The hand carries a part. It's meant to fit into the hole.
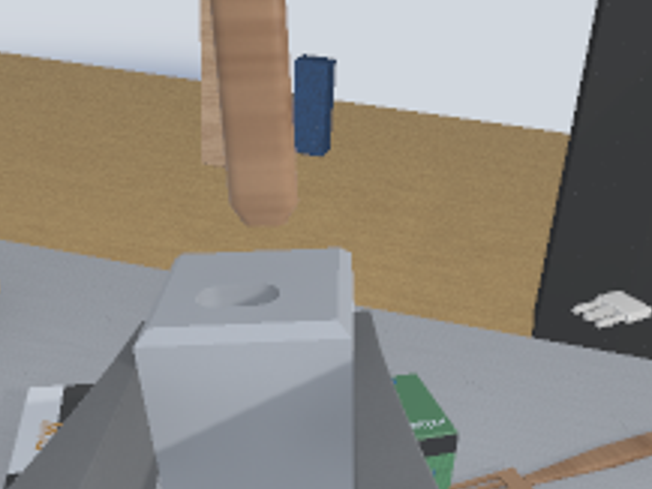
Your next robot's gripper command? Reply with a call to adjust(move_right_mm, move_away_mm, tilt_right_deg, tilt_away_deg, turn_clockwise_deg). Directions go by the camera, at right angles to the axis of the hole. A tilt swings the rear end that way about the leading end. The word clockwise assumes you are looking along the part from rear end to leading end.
adjust(-6.7, -9.5, -2, -6, -2)
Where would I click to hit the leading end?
[265, 223]
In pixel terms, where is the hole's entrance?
[237, 295]
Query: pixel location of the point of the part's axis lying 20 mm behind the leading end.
[257, 118]
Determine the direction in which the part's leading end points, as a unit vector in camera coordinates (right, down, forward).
[0.02, 0.93, 0.36]
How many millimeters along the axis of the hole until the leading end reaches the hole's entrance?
9.9 mm
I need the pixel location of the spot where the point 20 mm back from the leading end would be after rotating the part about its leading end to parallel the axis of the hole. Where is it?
[254, 121]
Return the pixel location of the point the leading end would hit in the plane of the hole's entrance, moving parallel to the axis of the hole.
[270, 269]
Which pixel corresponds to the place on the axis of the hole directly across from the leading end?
[231, 247]
